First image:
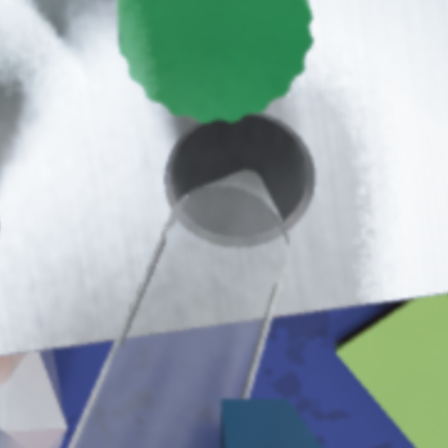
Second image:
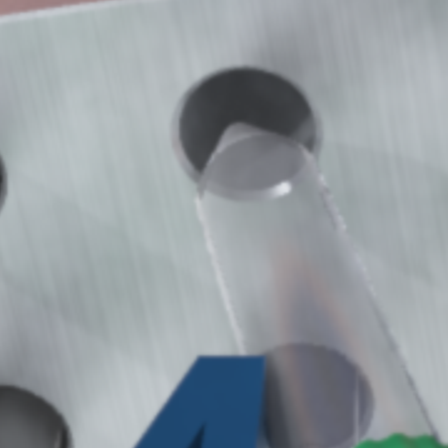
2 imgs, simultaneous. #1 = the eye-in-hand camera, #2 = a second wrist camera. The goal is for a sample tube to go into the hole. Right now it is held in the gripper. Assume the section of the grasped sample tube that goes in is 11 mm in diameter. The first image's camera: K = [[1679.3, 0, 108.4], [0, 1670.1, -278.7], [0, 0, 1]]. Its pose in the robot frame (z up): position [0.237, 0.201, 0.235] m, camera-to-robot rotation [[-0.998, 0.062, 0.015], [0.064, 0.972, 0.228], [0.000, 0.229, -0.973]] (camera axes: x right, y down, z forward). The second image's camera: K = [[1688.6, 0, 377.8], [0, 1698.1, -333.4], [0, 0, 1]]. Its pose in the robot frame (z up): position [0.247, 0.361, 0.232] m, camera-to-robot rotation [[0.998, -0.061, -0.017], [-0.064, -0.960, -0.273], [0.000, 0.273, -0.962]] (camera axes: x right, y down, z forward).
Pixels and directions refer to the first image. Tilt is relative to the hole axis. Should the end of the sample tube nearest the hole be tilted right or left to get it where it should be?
left
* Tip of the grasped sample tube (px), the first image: (248, 183)
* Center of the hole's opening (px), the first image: (239, 179)
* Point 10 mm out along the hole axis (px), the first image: (248, 236)
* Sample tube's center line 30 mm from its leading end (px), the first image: (174, 386)
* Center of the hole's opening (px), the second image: (246, 134)
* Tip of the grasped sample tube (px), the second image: (237, 136)
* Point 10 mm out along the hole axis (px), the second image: (238, 197)
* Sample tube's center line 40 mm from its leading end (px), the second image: (344, 419)
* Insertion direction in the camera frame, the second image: [0.00, -0.27, 0.96]
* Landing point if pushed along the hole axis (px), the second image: (238, 133)
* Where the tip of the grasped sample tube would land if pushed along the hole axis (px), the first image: (248, 180)
